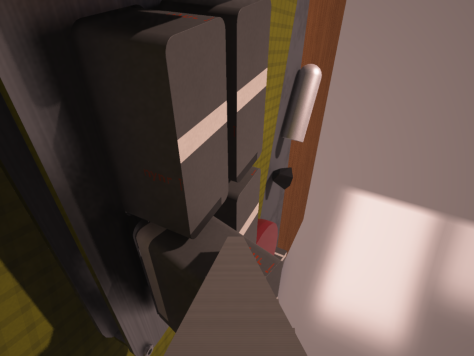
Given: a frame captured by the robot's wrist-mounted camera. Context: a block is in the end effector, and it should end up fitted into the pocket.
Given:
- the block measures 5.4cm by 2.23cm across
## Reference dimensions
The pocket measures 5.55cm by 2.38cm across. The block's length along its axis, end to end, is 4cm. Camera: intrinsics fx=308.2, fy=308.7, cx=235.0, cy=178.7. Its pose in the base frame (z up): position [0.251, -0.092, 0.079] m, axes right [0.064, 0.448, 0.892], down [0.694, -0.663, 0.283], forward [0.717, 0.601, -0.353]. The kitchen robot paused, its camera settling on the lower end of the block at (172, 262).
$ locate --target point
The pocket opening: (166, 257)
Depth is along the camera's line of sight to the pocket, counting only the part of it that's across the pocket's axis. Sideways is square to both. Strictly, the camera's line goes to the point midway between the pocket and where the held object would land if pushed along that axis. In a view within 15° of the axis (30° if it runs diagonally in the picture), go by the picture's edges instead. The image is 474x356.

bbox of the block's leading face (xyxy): [133, 195, 199, 319]
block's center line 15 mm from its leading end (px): (200, 286)
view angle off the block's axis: 58°
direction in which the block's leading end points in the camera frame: [-0.76, -0.41, 0.51]
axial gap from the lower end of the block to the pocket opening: 5.6 mm
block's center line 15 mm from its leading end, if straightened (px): (206, 278)
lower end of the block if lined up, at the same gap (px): (177, 262)
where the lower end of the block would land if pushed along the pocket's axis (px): (160, 257)

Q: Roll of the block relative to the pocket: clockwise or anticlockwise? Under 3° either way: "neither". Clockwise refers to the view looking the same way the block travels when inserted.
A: neither

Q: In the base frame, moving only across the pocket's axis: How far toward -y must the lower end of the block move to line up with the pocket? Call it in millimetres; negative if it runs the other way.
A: -2.2

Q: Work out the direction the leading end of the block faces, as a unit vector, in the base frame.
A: [0.04, 0.24, -0.97]

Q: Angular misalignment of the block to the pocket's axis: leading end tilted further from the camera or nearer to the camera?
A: further

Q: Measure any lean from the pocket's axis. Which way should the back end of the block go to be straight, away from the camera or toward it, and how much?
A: Away from the camera, 7 degrees.

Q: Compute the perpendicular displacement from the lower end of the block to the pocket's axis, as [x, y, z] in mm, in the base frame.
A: [3.3, 2.2, 0.0]

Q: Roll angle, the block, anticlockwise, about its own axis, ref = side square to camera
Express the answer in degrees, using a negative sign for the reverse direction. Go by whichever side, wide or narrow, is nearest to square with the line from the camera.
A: -21

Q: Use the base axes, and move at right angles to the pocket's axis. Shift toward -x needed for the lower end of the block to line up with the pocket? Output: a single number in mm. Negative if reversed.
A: -3.3

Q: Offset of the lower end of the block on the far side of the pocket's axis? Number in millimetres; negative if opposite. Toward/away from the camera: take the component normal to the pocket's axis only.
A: -3.8

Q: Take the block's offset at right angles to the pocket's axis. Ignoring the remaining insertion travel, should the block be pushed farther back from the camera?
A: Yes.

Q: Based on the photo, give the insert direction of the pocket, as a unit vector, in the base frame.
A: [0.00, 0.00, -1.00]

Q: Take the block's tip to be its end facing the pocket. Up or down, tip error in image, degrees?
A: Up 12°

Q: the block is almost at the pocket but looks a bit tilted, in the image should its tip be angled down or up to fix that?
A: its tip should be angled down.
